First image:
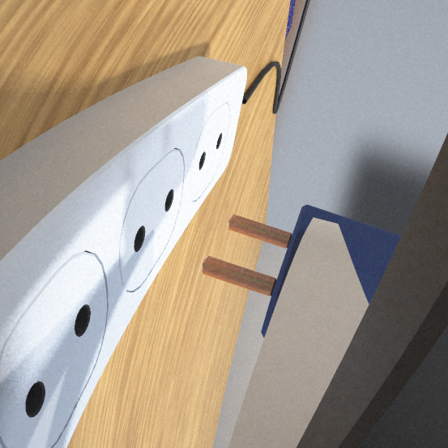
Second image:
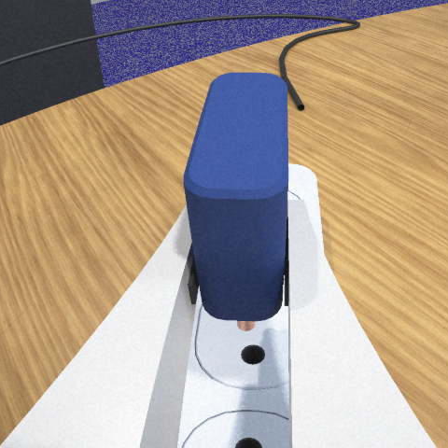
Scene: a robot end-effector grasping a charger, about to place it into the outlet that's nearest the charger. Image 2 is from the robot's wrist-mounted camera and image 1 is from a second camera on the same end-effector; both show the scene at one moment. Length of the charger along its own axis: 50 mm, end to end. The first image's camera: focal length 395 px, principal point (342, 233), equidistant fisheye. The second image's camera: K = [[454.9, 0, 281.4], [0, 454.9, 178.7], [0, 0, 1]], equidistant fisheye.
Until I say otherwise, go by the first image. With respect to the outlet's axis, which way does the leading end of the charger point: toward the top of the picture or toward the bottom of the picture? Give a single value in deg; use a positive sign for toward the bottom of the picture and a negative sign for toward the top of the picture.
-3

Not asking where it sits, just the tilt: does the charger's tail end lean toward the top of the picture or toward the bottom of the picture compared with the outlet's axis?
down

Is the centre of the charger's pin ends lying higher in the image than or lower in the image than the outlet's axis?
lower

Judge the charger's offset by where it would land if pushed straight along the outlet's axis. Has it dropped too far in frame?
Yes

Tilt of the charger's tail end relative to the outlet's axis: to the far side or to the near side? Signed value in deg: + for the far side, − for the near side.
-1

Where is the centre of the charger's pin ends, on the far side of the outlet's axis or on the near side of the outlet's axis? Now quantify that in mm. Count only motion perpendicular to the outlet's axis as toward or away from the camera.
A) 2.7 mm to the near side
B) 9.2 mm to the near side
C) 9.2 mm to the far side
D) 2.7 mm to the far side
A
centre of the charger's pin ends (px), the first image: (217, 241)
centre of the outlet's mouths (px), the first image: (155, 218)
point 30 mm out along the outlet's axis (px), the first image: (265, 249)
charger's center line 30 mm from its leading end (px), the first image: (333, 278)
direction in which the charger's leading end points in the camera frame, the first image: [-0.95, -0.31, -0.11]
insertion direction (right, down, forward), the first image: [-0.96, -0.26, -0.14]
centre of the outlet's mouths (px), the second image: (254, 326)
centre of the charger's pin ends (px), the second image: (248, 293)
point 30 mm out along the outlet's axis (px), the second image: (249, 251)
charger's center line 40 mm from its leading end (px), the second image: (243, 163)
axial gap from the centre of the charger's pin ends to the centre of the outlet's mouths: 18.1 mm
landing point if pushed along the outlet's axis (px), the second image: (251, 334)
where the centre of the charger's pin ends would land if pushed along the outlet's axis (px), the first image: (150, 221)

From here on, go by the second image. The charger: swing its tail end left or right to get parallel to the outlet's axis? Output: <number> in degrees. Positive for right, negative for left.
-1
